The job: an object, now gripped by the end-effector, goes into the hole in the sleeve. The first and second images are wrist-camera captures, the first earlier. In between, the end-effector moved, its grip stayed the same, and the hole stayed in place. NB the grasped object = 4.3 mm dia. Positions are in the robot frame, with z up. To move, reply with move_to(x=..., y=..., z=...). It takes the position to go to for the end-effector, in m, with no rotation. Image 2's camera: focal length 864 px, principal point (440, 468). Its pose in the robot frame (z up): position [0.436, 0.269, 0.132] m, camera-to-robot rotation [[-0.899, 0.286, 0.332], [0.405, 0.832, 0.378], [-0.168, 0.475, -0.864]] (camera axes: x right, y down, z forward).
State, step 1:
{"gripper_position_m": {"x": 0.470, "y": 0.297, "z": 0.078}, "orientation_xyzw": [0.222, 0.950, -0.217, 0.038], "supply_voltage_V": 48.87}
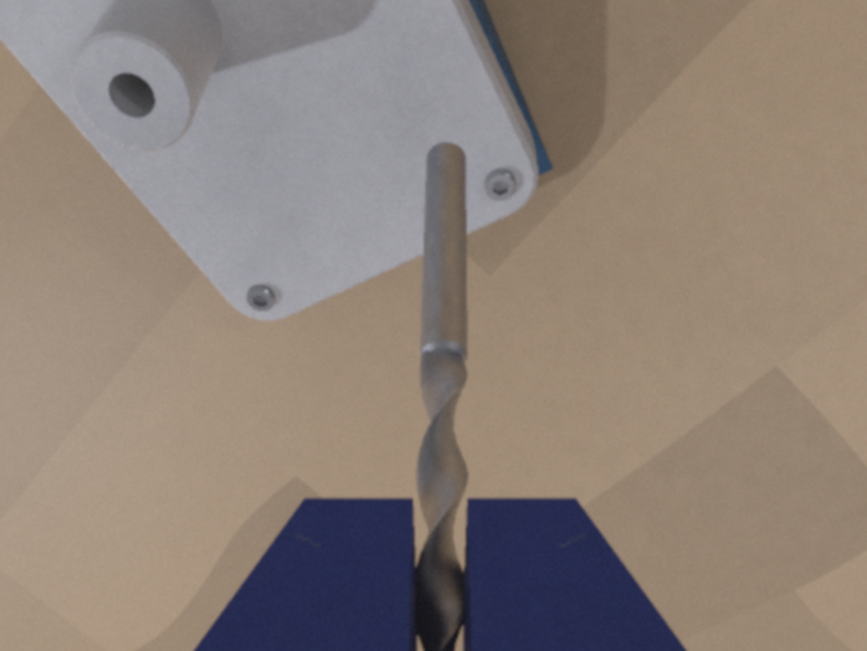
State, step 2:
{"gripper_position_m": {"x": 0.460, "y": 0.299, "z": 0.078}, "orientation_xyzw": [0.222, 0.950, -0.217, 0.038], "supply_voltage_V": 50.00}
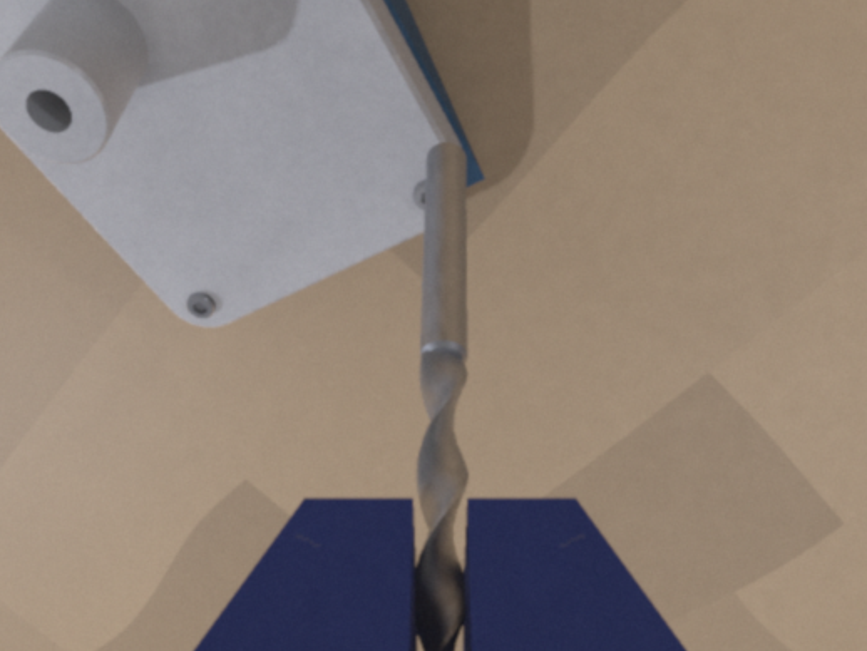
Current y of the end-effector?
0.299 m

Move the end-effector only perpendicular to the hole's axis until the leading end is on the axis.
move_to(x=0.497, y=0.279, z=0.086)
